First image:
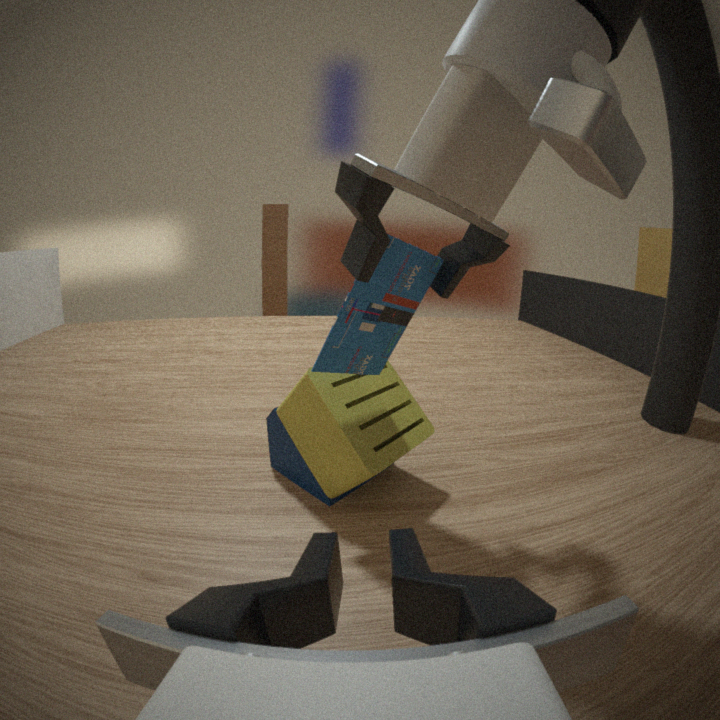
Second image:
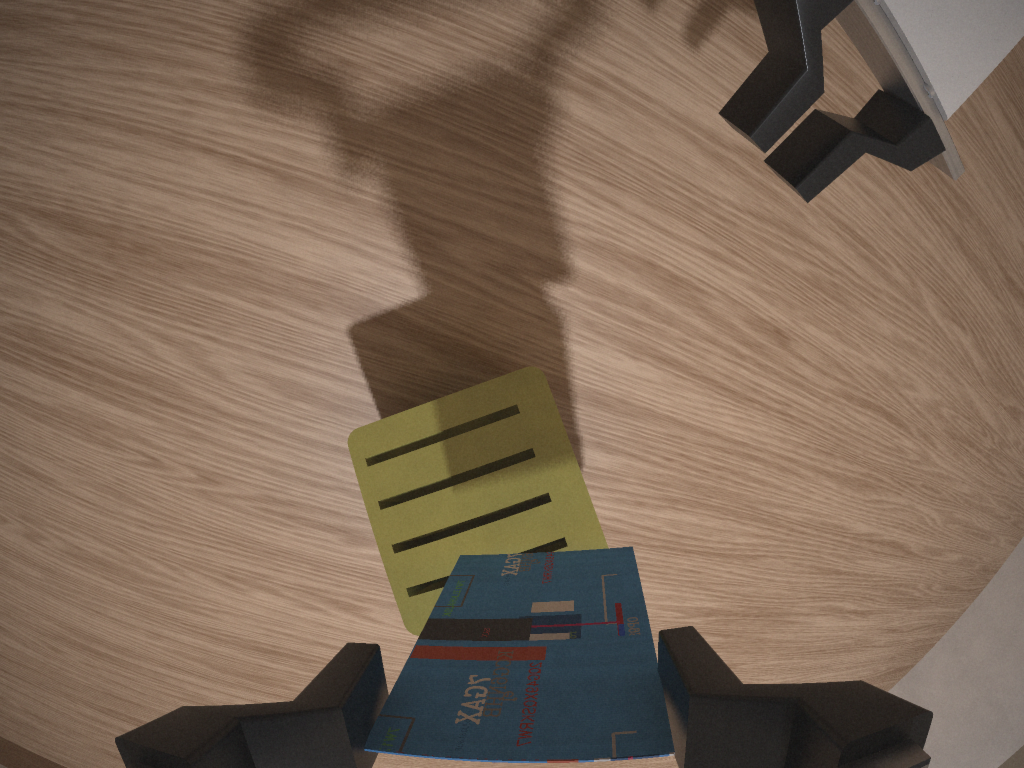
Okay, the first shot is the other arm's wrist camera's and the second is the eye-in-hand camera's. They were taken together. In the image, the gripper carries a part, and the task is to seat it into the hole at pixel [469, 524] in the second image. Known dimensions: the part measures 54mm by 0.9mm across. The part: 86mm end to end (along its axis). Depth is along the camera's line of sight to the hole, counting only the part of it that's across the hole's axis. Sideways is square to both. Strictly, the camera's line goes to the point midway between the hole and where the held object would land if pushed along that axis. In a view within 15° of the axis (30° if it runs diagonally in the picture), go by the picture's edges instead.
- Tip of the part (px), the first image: (347,373)
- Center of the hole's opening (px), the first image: (374,393)
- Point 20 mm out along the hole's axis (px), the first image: (392,378)
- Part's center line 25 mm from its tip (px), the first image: (365,339)
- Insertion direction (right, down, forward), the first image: [-0.53, 0.56, 0.64]
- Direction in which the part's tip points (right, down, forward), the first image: [-0.43, 0.81, 0.40]
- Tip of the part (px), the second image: (545,553)
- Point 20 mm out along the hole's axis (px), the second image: (459,526)
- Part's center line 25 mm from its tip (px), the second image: (539,592)
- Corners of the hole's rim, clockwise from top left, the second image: (391,544), (548,492), (551,501), (394,553)
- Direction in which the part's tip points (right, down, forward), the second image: [0.12, -0.13, 0.98]
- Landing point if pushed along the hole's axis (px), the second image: (545,550)
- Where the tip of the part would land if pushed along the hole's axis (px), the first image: (339,381)
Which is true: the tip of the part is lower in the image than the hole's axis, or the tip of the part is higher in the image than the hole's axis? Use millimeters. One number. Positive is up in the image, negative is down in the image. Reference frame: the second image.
-8.6
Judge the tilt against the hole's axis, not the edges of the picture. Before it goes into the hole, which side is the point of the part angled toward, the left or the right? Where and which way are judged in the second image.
It's angled toward the right.
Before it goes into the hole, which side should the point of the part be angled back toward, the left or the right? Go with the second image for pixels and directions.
It should be angled back toward the left.
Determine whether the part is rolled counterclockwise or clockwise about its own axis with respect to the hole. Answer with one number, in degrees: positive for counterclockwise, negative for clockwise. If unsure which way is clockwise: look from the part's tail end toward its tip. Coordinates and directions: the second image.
-16
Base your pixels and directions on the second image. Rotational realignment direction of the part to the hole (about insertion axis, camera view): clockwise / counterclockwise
counterclockwise
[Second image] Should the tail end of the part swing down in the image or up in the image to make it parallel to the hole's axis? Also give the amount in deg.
20° up
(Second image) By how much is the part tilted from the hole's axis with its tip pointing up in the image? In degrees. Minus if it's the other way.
20
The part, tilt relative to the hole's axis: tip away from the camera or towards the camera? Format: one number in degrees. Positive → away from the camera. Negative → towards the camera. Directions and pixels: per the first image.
-14
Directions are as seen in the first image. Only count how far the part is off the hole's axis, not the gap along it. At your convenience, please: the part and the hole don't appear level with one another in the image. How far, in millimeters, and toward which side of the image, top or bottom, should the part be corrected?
Toward the bottom, 21.3 mm
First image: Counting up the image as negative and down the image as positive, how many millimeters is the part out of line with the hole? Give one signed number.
-21.3 mm
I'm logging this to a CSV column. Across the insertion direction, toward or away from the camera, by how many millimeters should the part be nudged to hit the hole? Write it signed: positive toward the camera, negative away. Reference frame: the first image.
-15.8
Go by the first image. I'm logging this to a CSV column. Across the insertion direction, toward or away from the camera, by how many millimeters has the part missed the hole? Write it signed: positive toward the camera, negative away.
15.8
